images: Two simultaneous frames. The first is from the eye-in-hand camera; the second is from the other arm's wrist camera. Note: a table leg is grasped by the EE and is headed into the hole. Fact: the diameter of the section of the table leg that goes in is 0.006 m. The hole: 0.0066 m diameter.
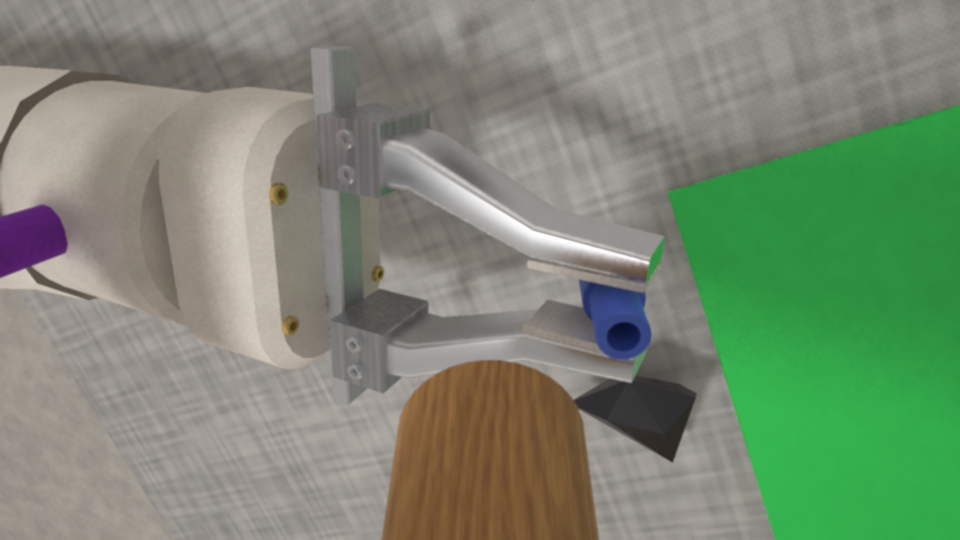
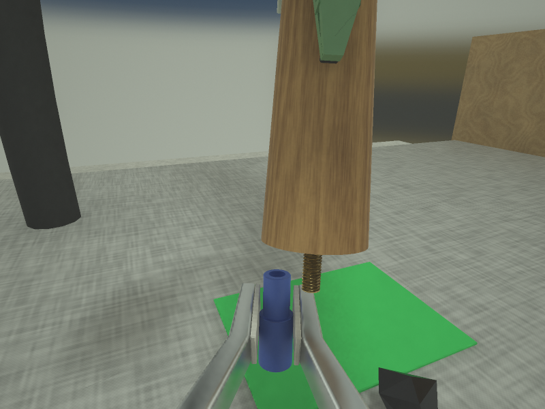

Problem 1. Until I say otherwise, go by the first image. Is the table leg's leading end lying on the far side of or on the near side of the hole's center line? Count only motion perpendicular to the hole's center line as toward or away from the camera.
Far side

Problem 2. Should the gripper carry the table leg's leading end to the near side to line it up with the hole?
Yes

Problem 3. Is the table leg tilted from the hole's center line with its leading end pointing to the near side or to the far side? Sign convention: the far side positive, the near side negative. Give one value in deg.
-2

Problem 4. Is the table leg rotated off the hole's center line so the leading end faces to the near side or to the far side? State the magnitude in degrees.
Near side, 2 deg

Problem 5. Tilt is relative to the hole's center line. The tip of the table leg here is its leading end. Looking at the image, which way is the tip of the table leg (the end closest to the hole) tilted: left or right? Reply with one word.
left

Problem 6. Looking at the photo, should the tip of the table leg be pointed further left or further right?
It should be pointed further right.
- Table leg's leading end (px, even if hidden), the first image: (491, 387)
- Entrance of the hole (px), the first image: (623, 336)
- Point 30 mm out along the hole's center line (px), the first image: (648, 431)
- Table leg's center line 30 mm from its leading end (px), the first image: (490, 500)
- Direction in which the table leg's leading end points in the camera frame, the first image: [0.02, -0.41, 0.91]
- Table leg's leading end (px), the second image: (310, 289)
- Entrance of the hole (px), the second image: (277, 273)
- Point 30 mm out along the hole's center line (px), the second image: (278, 198)
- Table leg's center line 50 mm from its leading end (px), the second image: (320, 128)
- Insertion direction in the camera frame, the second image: [-0.02, 0.99, 0.17]
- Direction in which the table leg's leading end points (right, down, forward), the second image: [-0.05, 0.99, 0.11]
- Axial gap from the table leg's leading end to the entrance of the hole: 5 mm
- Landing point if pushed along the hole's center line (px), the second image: (310, 304)
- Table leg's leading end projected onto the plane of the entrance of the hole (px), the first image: (492, 373)

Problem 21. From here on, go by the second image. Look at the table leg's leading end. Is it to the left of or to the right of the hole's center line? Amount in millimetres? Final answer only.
Right, 12 mm

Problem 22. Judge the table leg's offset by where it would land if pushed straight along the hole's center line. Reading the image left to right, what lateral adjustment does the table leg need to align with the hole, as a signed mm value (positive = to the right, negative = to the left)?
-12 mm
